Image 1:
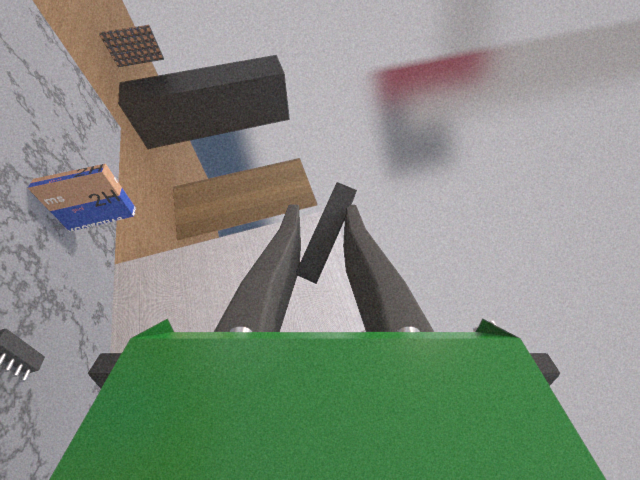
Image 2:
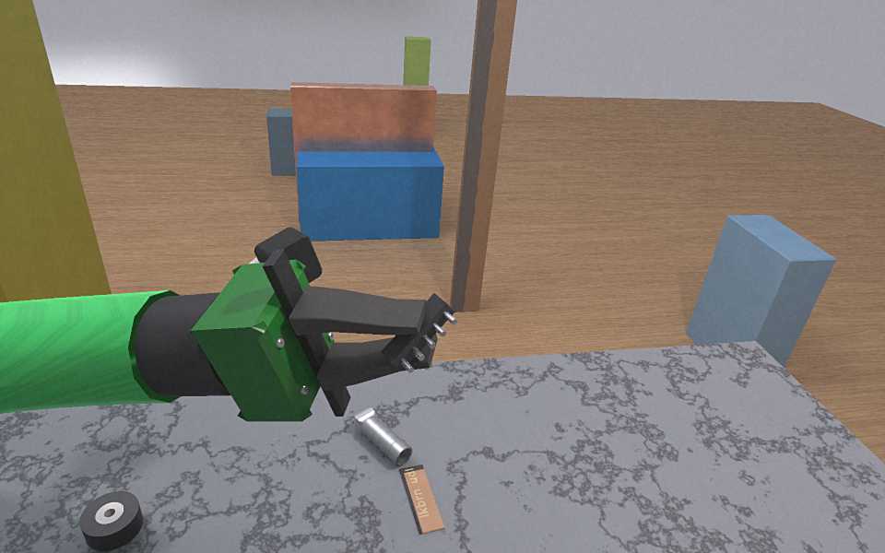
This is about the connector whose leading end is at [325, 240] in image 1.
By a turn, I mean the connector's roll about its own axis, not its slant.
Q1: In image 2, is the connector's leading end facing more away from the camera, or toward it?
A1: Toward
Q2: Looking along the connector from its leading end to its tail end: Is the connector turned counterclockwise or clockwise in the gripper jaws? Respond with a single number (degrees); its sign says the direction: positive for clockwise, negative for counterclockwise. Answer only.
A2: -24
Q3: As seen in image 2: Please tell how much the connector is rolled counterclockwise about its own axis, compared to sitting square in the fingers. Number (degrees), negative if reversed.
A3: 24
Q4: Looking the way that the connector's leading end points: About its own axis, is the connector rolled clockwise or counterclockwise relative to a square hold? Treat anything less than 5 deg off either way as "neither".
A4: Clockwise
